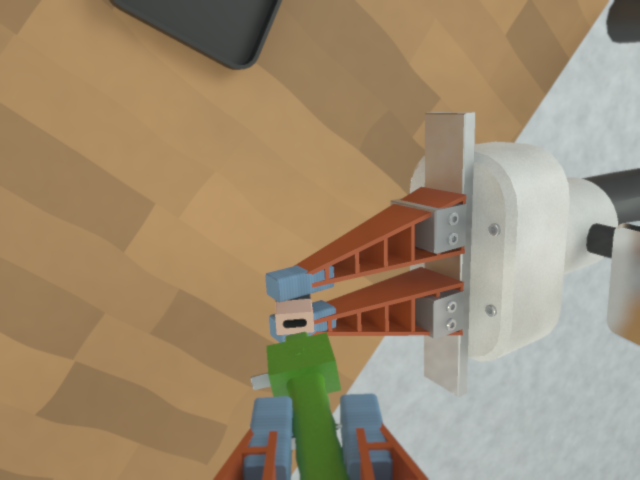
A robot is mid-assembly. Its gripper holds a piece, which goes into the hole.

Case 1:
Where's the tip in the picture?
(296, 336)
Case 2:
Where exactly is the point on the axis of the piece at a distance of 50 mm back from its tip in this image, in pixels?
(317, 447)
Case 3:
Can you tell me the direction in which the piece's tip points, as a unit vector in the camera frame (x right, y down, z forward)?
[-0.13, -0.28, 0.95]
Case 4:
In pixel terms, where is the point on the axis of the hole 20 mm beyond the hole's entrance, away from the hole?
(296, 353)
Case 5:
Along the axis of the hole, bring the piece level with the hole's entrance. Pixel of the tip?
(295, 317)
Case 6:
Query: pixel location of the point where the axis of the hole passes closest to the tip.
(296, 342)
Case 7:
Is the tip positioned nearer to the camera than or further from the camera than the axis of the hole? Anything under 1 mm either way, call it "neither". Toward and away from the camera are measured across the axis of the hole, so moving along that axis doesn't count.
Nearer
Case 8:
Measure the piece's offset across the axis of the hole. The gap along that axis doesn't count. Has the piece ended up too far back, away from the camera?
No
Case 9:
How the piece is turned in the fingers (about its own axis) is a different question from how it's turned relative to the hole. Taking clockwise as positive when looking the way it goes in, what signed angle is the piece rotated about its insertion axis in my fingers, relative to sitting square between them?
-8.7°
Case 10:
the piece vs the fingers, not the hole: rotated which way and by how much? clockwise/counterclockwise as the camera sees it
counterclockwise, 8.7°
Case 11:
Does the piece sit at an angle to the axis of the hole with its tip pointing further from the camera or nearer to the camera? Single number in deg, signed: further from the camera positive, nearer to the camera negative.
-0.8
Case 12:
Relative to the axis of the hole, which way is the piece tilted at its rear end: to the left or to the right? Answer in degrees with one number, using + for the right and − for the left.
3.1
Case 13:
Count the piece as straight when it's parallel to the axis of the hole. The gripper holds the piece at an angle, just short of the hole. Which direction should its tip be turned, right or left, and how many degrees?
Right, 3.1 degrees
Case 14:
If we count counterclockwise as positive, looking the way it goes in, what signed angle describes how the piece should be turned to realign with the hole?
-7.2°
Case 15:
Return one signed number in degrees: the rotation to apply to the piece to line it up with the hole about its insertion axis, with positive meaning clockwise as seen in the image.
7.2
